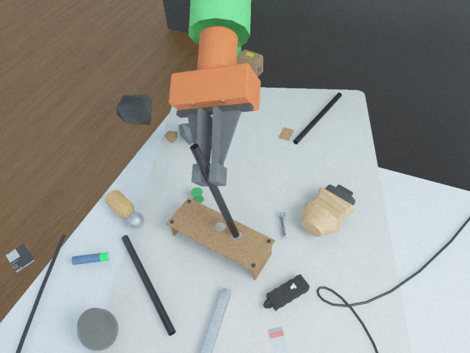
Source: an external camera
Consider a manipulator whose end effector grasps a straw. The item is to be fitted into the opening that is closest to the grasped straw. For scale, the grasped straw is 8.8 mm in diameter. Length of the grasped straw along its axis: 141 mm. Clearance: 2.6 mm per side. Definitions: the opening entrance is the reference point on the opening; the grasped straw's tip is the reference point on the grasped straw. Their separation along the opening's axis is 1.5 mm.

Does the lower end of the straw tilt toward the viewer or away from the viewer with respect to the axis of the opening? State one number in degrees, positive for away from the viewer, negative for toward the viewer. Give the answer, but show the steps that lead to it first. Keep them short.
Lower end at [235, 234]
50 mm back along its center line: [223, 207]
If it were straight, that would be at [234, 210]
The difference has a component of 3.8 px away from the viewer
At about 0.74 px/mm, that's 3.8 / 0.74 = 5.1 mm
Its rear end leans asin(5.1 / 50) = 6° that way, so its lower end points toward the viewer
Answer: -6

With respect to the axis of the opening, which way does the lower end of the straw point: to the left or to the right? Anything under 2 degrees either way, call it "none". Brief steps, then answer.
Lower end at [235, 234]
50 mm back along its center line: [223, 207]
If it were straight, that would be at [234, 210]
The difference has a component of 10.8 px to the left
At about 0.91 px/mm, that's 10.8 / 0.91 = 11.9 mm
Its rear end leans asin(11.9 / 50) = 14° that way, so its lower end points to the right
Answer: right

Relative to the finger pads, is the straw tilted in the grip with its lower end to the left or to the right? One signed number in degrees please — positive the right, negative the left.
0
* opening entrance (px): [236, 234]
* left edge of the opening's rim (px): [230, 235]
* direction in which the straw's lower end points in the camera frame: [0.28, 0.69, 0.66]
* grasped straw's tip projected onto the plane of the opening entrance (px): [235, 235]
